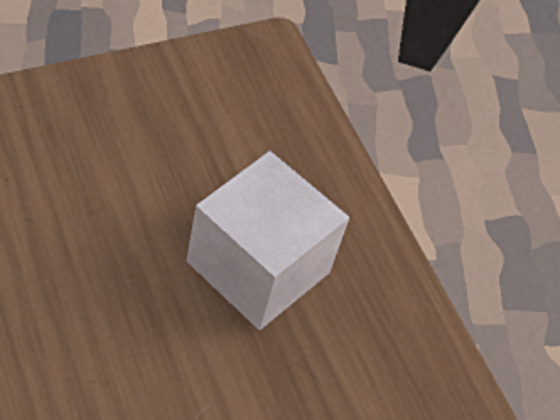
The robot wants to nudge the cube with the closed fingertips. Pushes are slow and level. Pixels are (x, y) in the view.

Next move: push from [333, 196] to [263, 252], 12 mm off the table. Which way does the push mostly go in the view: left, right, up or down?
left

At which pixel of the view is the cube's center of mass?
[264, 240]

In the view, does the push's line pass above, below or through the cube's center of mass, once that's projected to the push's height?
Through it

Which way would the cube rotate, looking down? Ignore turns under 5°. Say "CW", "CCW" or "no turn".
no turn
